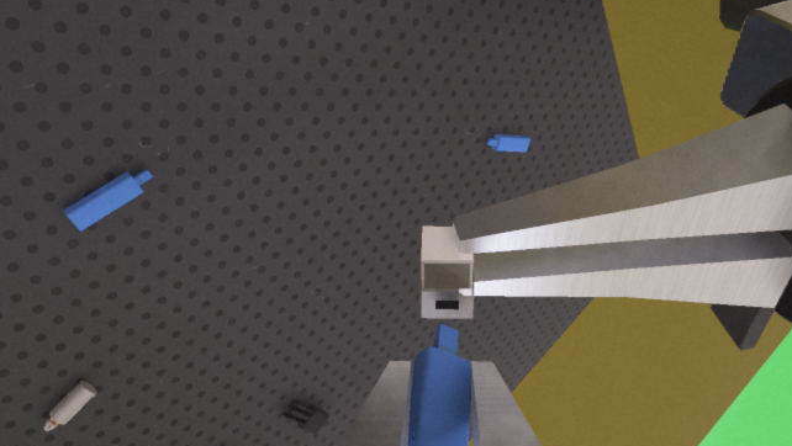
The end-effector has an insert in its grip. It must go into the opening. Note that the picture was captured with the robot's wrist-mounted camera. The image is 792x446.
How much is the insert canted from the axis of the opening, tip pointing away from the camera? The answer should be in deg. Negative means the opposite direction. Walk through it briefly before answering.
Tip at (447, 329)
20 mm back along its center line: (440, 404)
If it were straight, that would be at (447, 399)
The difference has a component of 6.6 px away from the camera
At about 2.61 px/mm, that's 6.6 / 2.61 = 2.5 mm
Its tail end leans asin(2.5 / 20) = 7° that way, so its tip points toward the camera
Final answer: -7

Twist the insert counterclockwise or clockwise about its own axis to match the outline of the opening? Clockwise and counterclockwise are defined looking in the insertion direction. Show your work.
Across its tip, its midline runs from (438, 325) to (455, 332)
Matched to the opening, that would run from (436, 328) to (457, 329)
So it's rolled about 31° clockwise
Final answer: counterclockwise

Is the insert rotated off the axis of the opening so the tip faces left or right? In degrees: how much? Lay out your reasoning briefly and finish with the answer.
Tip at (447, 329)
20 mm back along its center line: (440, 404)
If it were straight, that would be at (447, 399)
The difference has a component of 7.0 px left
At about 4.55 px/mm, that's 7.0 / 4.55 = 1.5 mm
Its tail end leans asin(1.5 / 20) = 4° that way, so its tip points right
Final answer: right, 4 degrees

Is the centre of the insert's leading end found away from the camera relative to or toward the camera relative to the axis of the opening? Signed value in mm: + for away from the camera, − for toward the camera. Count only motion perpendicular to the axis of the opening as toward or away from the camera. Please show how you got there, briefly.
Tip at (447, 329), opening at (447, 305)
Gap along the axis ≈ 4.4 mm
Pushed straight in, it lands at (447, 315)
Its miss has a component of 10.2 px away from the camera
Scale that way ≈ 2.76 px/mm
Offset = 10.2 / 2.76 = 3.7 mm
Final answer: 3.7

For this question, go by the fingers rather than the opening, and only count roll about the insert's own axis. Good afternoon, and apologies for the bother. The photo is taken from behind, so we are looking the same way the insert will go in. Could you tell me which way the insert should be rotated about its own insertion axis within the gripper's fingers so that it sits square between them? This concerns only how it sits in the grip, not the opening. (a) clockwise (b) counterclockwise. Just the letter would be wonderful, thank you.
b

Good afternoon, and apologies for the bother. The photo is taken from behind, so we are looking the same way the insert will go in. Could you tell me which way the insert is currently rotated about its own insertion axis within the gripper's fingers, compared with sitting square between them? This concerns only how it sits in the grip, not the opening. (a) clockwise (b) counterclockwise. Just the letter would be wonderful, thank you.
a

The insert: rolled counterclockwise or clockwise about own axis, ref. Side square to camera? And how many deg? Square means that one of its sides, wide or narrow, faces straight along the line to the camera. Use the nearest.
clockwise, 28 degrees

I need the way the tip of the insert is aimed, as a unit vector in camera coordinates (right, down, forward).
[0.08, -0.77, 0.63]

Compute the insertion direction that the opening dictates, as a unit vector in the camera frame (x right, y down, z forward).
[0.00, -0.69, 0.72]

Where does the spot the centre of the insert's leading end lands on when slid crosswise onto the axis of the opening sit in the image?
(447, 319)

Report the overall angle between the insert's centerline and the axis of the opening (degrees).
9 degrees
